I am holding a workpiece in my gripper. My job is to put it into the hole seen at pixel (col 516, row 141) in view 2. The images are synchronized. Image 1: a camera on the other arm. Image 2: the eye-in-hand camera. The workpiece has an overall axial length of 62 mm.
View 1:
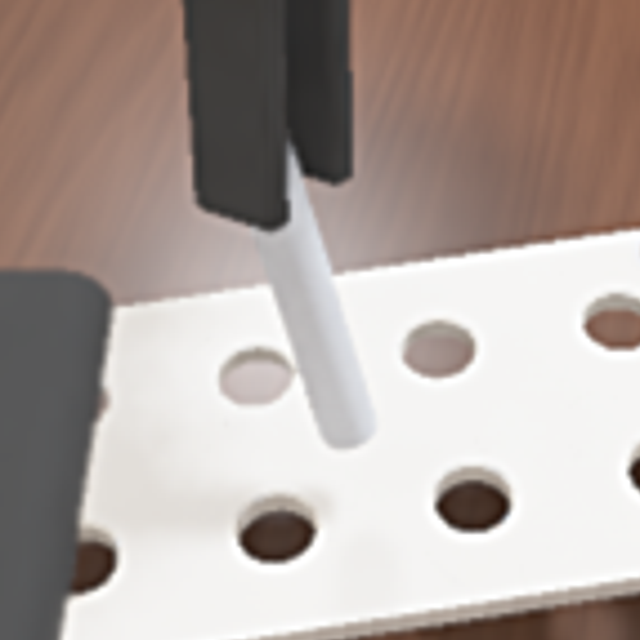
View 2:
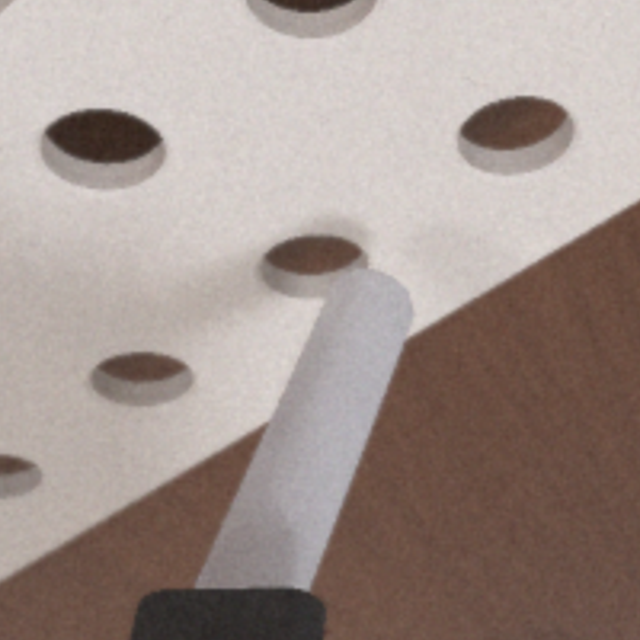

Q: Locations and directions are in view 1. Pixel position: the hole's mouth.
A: [472, 497]
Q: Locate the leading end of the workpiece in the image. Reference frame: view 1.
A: [351, 434]
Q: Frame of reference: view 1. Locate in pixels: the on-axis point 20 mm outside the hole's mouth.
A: [470, 409]
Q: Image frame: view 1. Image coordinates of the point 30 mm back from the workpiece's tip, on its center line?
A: [289, 245]
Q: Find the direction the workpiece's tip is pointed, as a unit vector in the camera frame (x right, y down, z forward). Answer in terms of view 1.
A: [0.26, 0.87, 0.42]
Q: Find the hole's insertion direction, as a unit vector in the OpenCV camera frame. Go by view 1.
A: [0.06, 0.70, 0.71]
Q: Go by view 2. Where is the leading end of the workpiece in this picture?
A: [374, 297]
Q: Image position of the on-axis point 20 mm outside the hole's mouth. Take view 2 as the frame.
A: [546, 311]
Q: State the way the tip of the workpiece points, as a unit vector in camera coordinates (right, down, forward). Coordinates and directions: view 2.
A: [0.23, -0.63, 0.74]
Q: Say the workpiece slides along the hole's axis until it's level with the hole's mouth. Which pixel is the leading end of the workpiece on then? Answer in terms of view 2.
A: [365, 197]
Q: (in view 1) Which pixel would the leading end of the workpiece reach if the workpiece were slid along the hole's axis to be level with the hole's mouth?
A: [356, 487]
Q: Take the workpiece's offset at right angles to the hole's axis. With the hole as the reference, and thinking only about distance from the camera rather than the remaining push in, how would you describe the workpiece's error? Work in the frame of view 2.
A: Further from the camera than the target
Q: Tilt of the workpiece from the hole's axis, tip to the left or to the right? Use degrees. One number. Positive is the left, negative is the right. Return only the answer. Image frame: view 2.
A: -19
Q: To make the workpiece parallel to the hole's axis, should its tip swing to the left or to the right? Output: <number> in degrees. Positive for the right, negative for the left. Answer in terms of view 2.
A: -19
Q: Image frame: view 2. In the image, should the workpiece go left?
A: No
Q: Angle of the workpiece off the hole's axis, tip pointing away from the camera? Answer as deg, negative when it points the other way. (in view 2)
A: 11
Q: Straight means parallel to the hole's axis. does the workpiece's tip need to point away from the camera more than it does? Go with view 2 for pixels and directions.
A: no
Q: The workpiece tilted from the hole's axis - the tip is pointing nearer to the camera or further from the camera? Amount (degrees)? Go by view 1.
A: Nearer, 20°
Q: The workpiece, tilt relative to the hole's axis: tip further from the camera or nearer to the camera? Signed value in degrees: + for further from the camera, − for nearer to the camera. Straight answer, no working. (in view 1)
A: -20
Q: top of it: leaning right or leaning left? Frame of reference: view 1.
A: left
